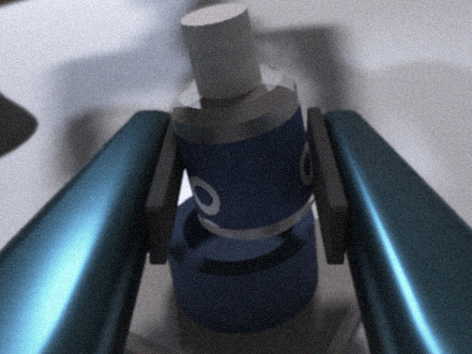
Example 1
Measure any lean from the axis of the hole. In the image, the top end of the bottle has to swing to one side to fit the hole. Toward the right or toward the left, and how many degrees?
Toward the right, 5.1°

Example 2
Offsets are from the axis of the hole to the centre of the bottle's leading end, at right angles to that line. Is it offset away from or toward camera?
Toward

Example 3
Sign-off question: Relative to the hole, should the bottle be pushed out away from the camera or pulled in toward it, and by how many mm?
Out away from the camera, 8.7 mm

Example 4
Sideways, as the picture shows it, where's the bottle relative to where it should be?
Too far right

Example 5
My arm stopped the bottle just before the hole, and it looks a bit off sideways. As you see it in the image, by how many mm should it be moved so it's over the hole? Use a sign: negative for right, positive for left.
+4.1 mm
